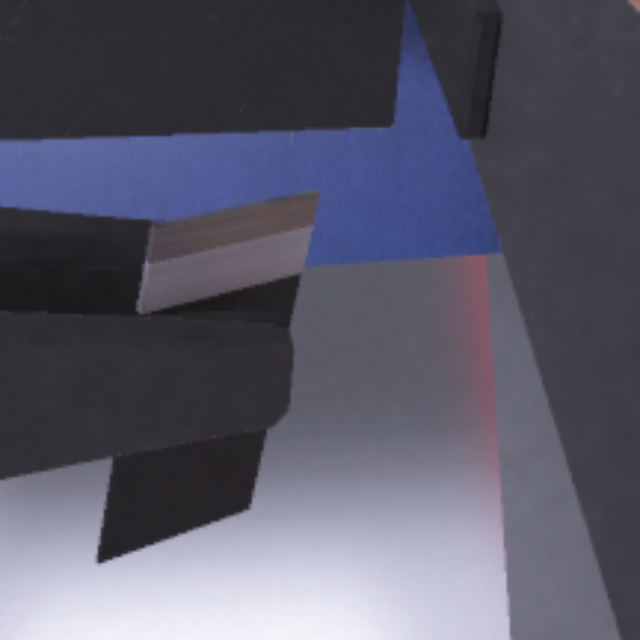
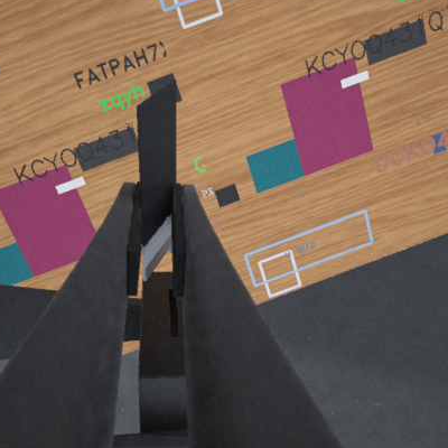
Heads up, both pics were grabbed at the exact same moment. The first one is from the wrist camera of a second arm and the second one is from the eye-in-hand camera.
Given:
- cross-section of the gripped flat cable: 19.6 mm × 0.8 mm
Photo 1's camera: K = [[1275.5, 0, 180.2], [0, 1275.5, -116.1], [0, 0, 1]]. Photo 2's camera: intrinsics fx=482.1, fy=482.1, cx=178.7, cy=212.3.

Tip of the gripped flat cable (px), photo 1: [238, 208]
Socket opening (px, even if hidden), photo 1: [177, 91]
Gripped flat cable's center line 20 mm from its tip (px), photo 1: [207, 368]
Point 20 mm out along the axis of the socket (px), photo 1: [173, 259]
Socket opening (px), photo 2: [173, 310]
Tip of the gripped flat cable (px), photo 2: [160, 258]
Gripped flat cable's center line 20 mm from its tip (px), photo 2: [159, 189]
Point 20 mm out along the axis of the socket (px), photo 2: [173, 240]
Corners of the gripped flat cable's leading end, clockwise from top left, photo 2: [173, 237], [176, 238], [146, 281], [143, 280]
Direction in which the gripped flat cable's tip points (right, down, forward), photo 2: [-0.01, 0.85, 0.52]
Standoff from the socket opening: 12 mm
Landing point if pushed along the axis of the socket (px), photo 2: [161, 297]
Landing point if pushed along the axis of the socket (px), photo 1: [243, 105]
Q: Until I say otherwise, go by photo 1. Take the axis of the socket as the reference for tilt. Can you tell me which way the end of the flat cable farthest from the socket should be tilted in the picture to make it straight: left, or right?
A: Right
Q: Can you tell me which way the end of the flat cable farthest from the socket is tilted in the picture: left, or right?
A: Left
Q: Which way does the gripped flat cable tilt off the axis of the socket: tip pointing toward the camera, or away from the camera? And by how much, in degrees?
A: 1° away
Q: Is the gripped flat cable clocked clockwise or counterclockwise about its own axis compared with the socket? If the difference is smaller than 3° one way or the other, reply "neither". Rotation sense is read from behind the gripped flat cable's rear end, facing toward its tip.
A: Clockwise
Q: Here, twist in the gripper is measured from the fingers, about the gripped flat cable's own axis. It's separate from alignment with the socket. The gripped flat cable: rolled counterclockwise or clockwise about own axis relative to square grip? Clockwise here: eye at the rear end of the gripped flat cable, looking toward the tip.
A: Clockwise
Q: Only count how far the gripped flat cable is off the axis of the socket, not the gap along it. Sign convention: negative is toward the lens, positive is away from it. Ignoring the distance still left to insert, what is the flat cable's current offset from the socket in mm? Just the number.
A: -2
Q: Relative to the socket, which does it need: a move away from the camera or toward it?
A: away
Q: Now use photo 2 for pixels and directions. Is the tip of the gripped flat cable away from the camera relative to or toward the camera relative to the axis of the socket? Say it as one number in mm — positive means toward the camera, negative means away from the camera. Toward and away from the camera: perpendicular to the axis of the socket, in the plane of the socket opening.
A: -6
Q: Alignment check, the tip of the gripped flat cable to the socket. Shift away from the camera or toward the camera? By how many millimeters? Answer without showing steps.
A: 6 mm toward
